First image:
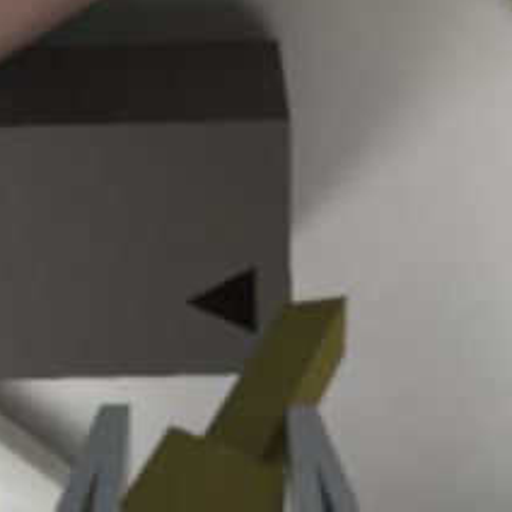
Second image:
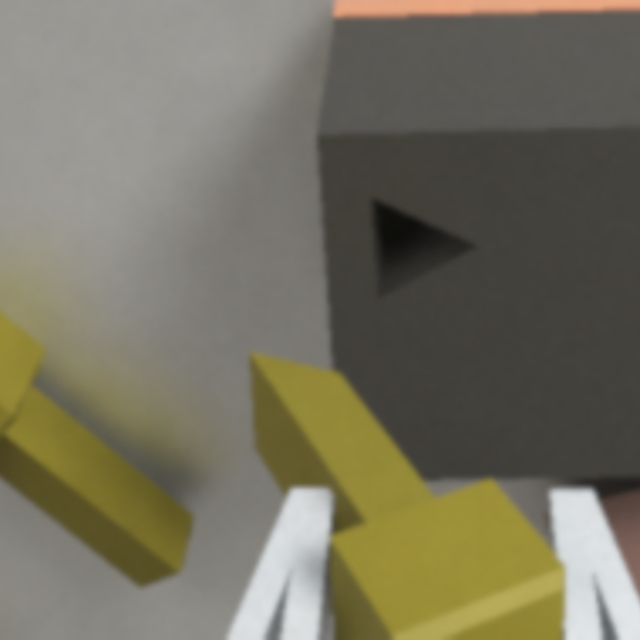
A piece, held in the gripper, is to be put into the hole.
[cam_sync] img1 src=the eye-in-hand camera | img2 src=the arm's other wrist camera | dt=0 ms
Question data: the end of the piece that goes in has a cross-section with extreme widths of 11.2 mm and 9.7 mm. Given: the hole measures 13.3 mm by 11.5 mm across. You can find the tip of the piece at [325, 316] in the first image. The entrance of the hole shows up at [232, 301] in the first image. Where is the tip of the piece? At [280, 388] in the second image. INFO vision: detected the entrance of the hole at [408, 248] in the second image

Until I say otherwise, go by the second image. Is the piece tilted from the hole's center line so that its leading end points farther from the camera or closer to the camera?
farther
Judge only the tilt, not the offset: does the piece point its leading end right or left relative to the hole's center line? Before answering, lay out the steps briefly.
Leading end at [280, 388]
30 mm back along its center line: [407, 572]
If it were straight, that would be at [242, 634]
The difference has a component of 158.1 px right
At about 11.82 px/mm, that's 158.1 / 11.82 = 13.4 mm
Its rear end leans asin(13.4 / 30) = 27° that way, so its leading end points left
So: left
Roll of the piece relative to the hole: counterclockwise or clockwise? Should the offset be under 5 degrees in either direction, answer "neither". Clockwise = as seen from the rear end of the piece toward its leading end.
neither
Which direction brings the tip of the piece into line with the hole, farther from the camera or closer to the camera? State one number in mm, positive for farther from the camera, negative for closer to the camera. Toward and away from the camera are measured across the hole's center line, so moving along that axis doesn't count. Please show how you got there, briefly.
The second image: leading end at [280, 388], hole at [408, 248]
The first image: leading end at [325, 316], hole at [232, 301]
Let g be the gap along the axis, d the offset away from the second image's camera, and s the offset to the right in the second image
s ≈ -12.1 mm
In the second image it looks 14.4 mm out along the axis: 0.57 g + 0.82 d + 0.05 s = 14.4
In the first image it looks 2.3 mm out along the axis: 0.62 g - 0.78 d - 0.11 s = 2.3
Solving: g = 13.1 mm, d = 9.2 mm
So: -9.2
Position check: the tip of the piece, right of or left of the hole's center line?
left
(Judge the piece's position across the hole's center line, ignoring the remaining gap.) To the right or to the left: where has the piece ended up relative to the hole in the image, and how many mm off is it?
To the left, 12.1 mm
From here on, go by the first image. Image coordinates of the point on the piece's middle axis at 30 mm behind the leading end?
[232, 483]
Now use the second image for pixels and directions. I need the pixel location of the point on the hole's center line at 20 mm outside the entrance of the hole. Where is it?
[404, 370]
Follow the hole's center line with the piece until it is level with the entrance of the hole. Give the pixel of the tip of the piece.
[292, 308]
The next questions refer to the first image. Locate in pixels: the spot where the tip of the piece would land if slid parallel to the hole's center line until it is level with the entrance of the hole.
[316, 259]
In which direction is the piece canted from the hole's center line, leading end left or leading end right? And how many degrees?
right, 28 degrees
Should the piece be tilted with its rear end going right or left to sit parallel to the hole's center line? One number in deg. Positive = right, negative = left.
+28
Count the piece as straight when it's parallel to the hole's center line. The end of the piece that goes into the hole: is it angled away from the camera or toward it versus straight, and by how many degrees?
Toward the camera, 4°
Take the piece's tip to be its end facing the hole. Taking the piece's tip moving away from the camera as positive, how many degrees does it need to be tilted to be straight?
4°
